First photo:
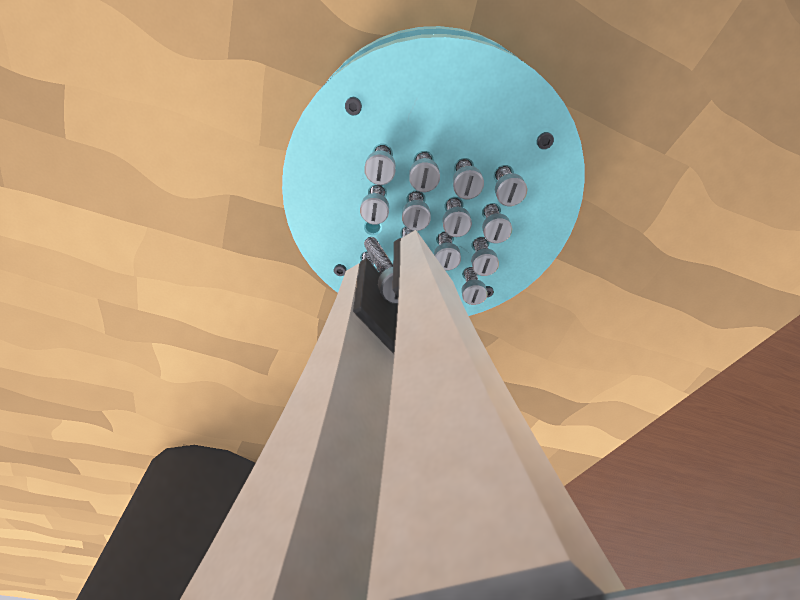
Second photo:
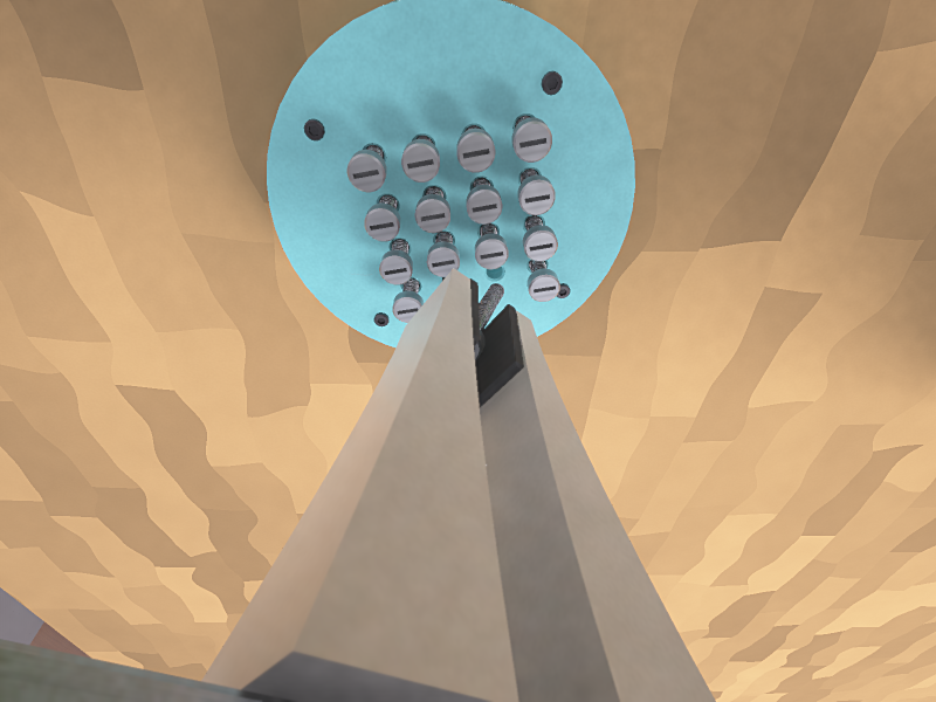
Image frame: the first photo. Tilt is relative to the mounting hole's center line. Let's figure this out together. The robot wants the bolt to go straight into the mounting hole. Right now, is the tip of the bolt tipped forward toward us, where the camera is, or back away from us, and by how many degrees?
Back away from us, 15 degrees.
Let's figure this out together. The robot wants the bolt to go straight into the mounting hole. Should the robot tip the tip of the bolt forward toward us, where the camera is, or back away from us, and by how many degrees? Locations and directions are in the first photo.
Forward toward us, 15 degrees.
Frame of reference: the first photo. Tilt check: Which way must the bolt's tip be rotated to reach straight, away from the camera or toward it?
The tip must be rotated 15° toward the camera.
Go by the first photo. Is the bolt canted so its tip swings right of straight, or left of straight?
Left
